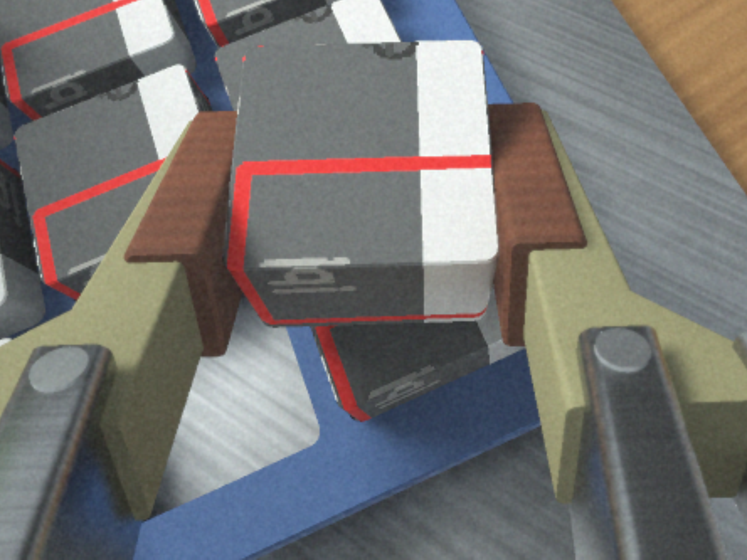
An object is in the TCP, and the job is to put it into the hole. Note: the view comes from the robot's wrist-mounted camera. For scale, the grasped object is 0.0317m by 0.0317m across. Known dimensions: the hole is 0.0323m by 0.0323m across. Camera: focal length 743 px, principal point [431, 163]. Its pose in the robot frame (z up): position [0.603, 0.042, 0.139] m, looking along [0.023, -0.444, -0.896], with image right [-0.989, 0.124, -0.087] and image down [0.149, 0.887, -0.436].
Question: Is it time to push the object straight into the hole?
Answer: Not yet. Tilt the object's rear end 5° left and 3° down in the image, pivoting on its leading end. Turn it 21° counterclockwise, as seen from its rear end. Move the object 30.4 mm left and 20.8 mm down in the image. Then slide it straight in.
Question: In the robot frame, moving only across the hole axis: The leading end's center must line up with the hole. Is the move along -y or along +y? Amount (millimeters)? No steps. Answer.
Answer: +y, 16.9 mm
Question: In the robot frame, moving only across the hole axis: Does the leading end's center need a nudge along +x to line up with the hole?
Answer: Yes
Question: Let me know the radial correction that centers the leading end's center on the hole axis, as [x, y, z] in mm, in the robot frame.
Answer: [32.7, 16.9, 0.0]
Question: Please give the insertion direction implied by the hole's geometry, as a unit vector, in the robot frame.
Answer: [0.00, 0.00, -1.00]
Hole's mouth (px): [196, 384]
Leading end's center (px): [374, 221]
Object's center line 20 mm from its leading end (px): [364, 156]
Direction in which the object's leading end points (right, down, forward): [0.00, 0.48, 0.88]
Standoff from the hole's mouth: 15.4 mm
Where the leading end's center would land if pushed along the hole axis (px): [388, 254]
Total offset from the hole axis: 36.8 mm
